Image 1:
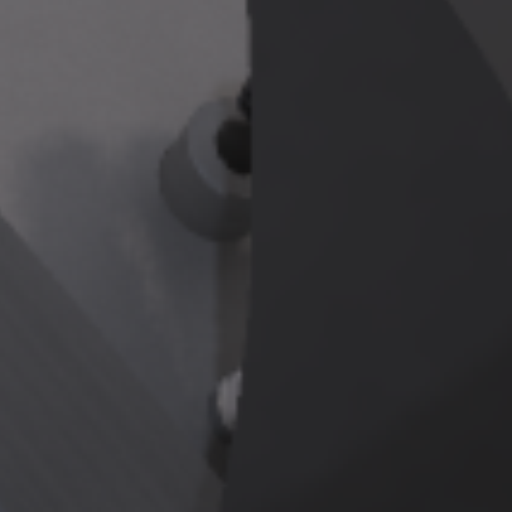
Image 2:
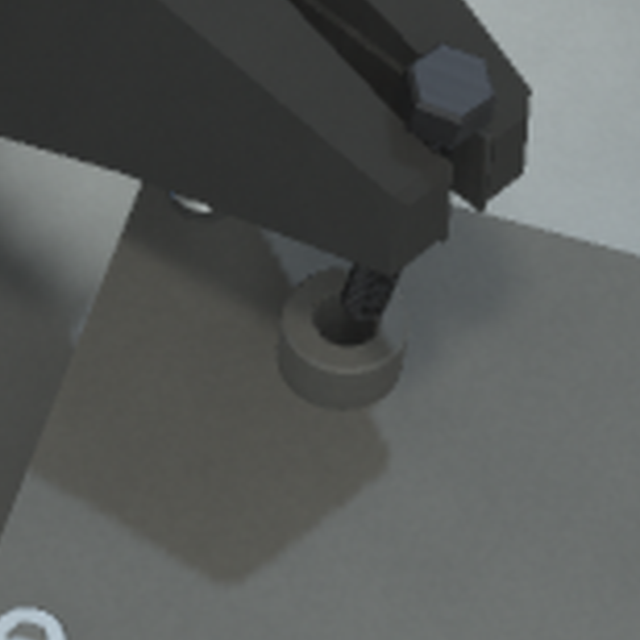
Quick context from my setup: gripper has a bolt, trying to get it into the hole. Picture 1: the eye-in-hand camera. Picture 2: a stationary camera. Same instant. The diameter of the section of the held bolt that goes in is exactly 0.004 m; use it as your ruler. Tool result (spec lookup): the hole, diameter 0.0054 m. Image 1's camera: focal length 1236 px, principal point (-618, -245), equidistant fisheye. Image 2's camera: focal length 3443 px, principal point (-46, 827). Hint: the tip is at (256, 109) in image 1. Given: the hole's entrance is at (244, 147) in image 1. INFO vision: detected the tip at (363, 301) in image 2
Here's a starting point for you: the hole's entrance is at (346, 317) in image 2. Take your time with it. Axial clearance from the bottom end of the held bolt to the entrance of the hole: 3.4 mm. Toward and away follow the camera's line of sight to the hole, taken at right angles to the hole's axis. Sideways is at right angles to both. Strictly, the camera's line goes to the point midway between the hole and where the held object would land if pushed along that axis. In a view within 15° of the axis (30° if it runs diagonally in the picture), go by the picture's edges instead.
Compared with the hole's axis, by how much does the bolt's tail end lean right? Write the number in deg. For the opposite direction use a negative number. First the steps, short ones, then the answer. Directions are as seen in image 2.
Tip at (363, 301)
30 mm back along its center line: (448, 90)
If it were straight, that would be at (403, 67)
The difference has a component of 48.3 px right
At about 13.56 px/mm, that's 48.3 / 13.56 = 3.6 mm
Its tail end leans asin(3.6 / 30) = 7° that way, so its tip points left
Answer: +7
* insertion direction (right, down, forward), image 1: [0.02, 0.77, 0.63]
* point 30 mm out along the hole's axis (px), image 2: (383, 88)
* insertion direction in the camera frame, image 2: [0.01, 0.44, 0.90]
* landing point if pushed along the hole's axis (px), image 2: (359, 325)
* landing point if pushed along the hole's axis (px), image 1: (237, 134)
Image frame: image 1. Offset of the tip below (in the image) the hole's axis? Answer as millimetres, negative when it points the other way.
-1.2
